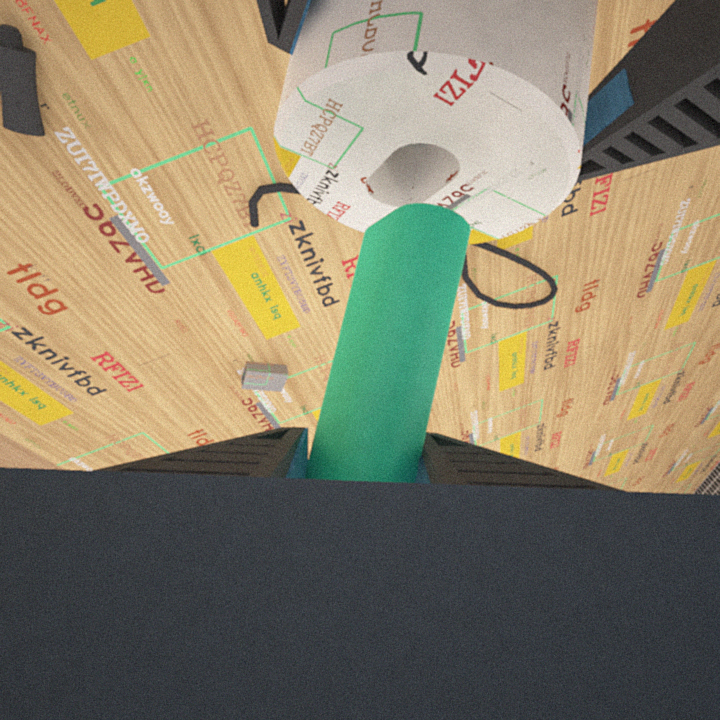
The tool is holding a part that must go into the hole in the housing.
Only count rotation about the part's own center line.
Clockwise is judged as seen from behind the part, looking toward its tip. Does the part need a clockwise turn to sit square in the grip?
no
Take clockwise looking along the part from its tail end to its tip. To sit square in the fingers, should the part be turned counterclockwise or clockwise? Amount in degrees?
counterclockwise, 25°
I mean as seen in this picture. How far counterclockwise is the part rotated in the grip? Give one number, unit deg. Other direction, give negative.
-25
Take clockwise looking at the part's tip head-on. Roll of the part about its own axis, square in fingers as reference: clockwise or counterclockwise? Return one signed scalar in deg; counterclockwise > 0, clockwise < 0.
+25
